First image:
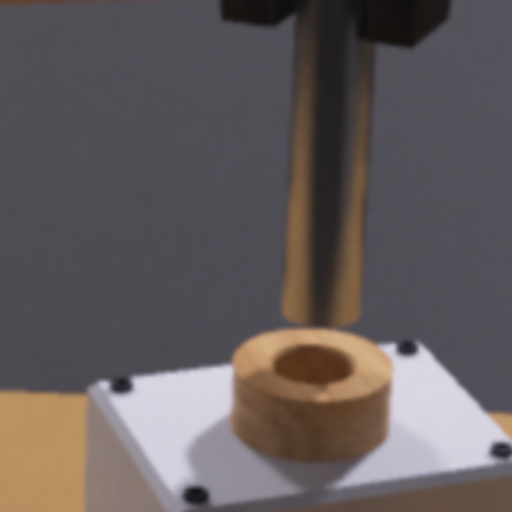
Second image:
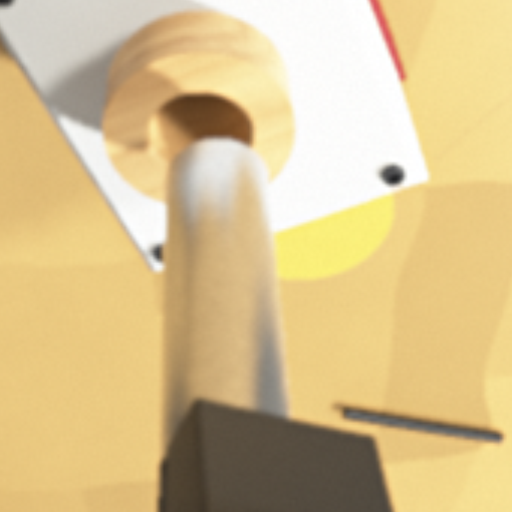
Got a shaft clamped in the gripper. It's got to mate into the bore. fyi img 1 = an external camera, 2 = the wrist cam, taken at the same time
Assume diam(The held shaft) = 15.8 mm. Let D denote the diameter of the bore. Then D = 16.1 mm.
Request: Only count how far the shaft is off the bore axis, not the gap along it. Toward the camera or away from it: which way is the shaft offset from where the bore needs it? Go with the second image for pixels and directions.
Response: Away
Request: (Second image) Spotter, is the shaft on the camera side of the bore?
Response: No
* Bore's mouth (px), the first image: [313, 364]
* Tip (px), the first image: [320, 310]
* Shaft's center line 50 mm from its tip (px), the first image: [333, 69]
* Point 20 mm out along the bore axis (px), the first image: [318, 270]
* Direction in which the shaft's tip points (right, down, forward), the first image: [-0.05, 0.96, 0.28]
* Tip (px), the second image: [216, 180]
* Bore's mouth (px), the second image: [199, 135]
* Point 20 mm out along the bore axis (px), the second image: [201, 217]
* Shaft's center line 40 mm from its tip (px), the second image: [224, 383]
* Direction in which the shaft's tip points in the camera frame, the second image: [-0.02, -0.58, 0.81]
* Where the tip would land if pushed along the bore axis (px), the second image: [214, 139]
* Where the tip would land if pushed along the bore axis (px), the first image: [318, 358]
